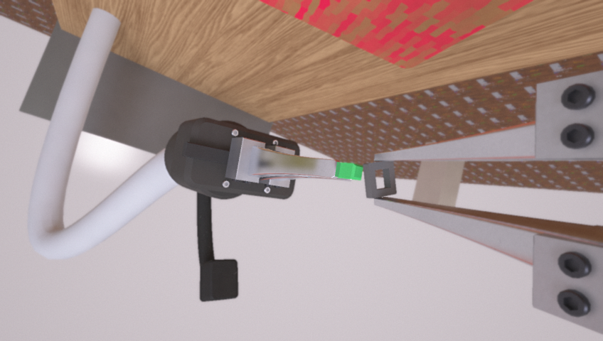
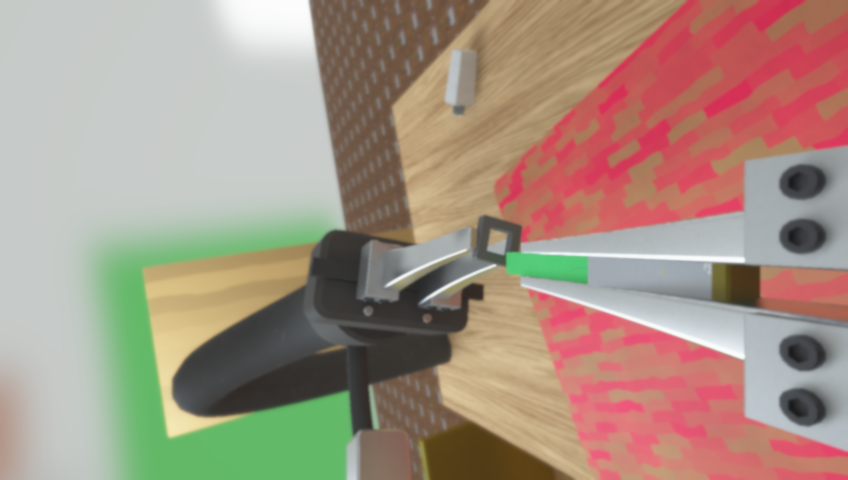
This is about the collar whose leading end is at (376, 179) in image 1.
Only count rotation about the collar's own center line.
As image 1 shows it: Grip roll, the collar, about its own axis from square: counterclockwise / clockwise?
counterclockwise

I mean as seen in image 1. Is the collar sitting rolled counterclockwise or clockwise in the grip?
counterclockwise

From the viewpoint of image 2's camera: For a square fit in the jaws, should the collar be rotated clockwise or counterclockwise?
counterclockwise
